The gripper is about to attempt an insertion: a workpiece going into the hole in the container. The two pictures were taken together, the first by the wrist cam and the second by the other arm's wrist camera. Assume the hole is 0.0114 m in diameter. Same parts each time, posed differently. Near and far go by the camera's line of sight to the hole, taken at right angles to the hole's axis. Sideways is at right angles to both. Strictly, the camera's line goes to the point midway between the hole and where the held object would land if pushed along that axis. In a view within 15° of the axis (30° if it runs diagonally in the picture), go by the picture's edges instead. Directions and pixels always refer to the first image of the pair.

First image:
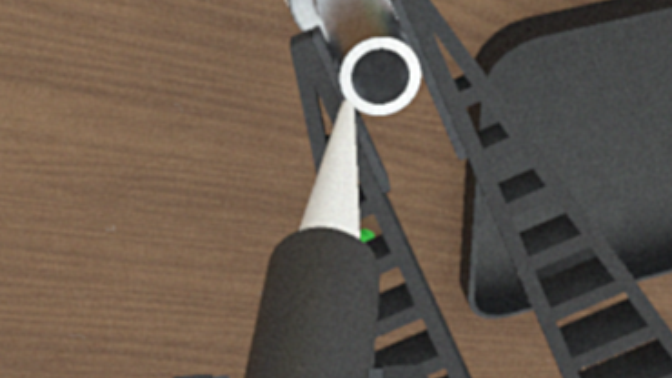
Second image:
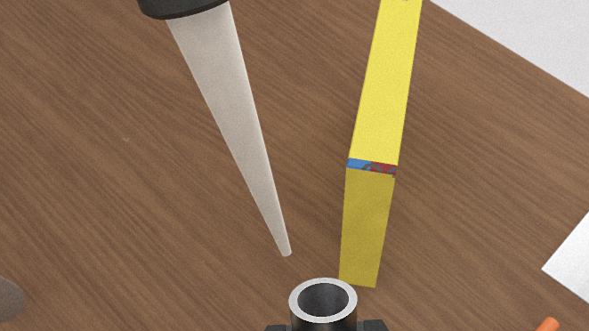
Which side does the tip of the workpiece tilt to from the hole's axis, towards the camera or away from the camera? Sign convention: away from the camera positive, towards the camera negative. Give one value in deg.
-3
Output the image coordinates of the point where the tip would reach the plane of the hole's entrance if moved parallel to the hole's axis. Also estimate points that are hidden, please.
(341, 83)
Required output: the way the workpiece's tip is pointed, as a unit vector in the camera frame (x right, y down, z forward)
[0.04, -0.57, 0.82]
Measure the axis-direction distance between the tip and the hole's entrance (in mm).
11.5 mm

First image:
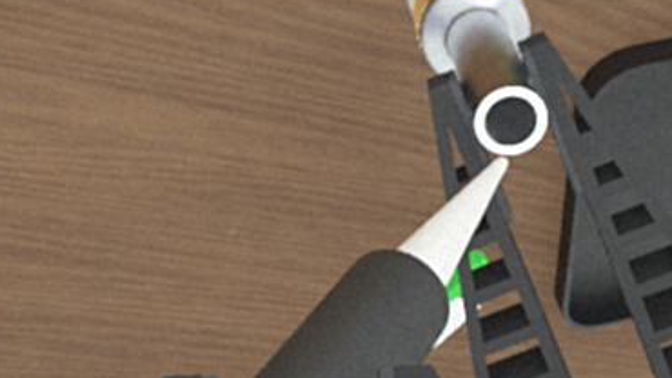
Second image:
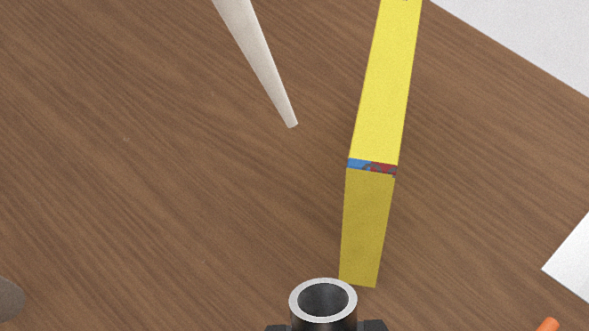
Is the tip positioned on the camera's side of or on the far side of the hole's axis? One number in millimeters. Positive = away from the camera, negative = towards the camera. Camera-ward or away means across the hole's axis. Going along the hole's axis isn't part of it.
-9.6
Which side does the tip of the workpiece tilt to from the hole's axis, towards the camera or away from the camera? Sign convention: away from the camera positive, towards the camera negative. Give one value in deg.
10
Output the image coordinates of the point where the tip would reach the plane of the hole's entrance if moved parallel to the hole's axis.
(475, 89)
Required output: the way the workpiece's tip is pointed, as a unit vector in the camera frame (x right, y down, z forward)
[0.36, -0.44, 0.82]
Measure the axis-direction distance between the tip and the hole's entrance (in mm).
37.0 mm

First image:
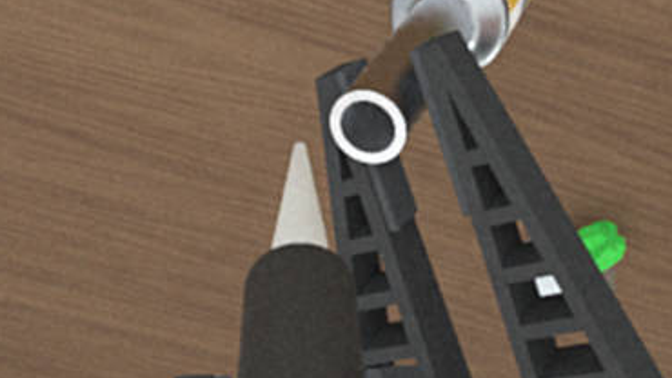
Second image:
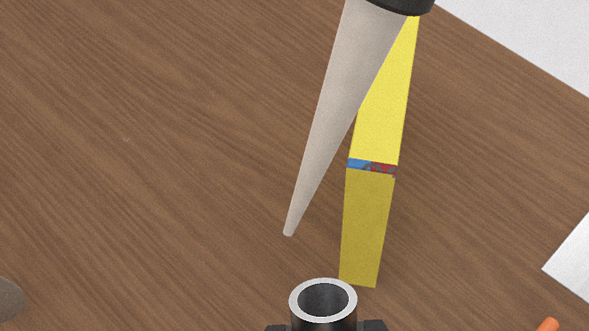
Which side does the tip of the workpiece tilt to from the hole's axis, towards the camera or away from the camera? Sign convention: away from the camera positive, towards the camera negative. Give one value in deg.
16
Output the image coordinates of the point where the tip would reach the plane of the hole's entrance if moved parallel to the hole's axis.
(327, 113)
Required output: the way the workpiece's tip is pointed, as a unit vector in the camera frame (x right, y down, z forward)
[-0.06, -0.48, 0.87]
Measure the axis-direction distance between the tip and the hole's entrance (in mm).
14.8 mm

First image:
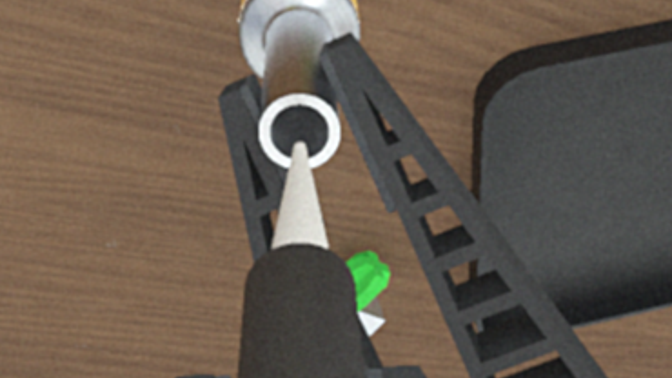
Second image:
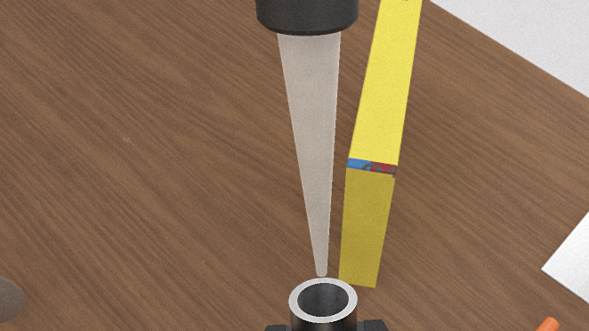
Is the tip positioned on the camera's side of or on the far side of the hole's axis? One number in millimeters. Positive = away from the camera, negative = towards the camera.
0.0
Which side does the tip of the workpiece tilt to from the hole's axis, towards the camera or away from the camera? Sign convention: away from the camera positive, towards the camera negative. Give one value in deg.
0
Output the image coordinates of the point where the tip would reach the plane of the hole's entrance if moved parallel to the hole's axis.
(299, 132)
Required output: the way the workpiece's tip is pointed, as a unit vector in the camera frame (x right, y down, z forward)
[-0.06, -0.48, 0.87]
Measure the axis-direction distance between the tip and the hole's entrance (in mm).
7.2 mm

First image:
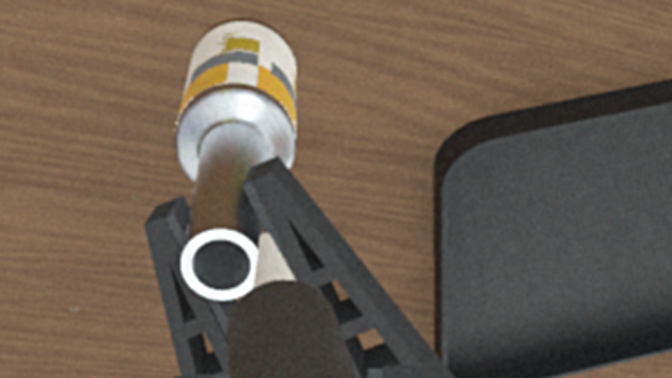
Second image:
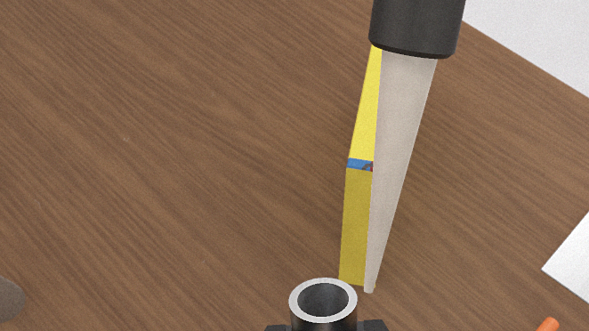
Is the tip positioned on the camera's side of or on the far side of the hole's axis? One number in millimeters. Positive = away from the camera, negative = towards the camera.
-6.7
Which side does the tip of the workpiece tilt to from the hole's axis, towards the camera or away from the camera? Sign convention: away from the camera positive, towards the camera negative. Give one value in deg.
13
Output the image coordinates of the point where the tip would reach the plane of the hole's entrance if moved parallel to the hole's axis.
(265, 237)
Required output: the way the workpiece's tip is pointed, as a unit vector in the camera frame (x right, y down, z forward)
[-0.14, -0.28, 0.95]
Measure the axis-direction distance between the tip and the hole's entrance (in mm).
0.4 mm

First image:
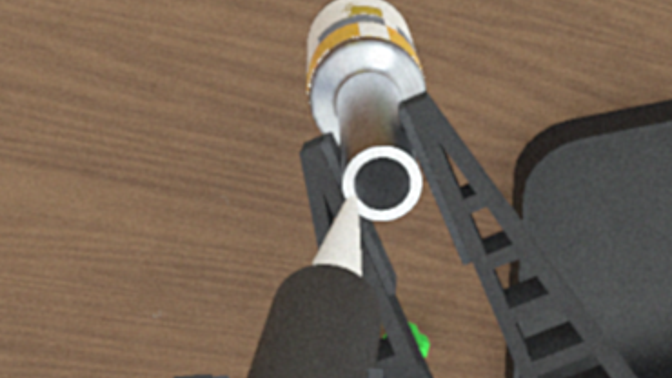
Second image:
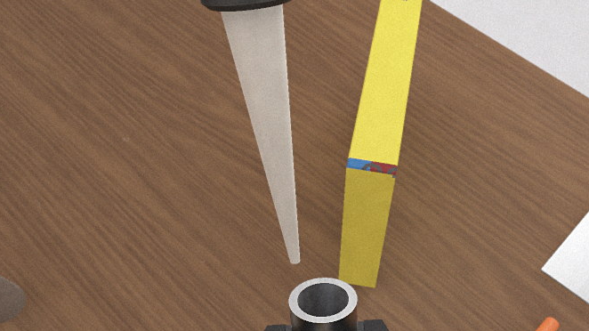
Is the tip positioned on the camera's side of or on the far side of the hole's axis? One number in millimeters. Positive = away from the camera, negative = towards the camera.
-0.9
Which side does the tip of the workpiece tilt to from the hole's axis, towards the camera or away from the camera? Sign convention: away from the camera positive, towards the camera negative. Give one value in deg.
4
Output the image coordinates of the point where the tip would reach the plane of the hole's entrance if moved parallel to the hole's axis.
(350, 183)
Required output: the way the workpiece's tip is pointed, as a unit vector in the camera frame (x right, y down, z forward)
[0.05, -0.37, 0.93]
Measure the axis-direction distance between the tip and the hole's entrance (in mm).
8.9 mm
